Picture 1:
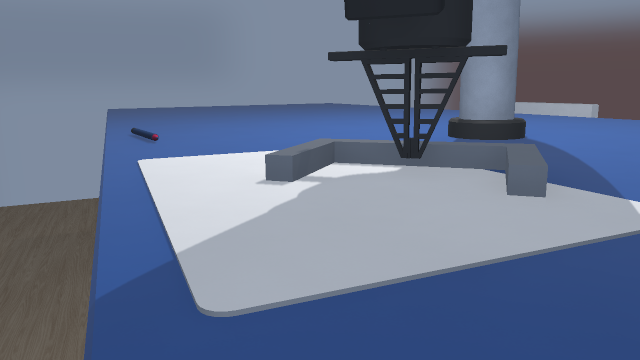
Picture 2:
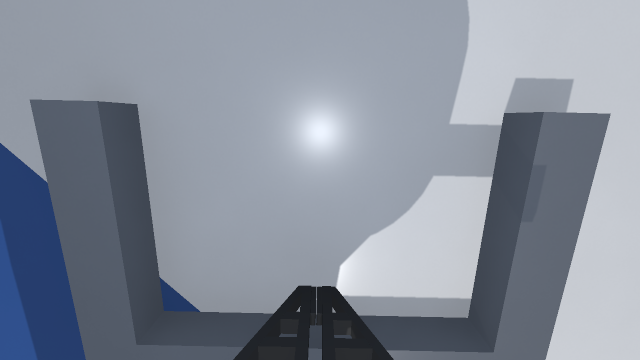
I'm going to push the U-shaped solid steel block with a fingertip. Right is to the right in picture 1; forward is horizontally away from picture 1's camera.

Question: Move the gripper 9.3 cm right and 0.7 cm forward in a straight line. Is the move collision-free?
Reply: No.
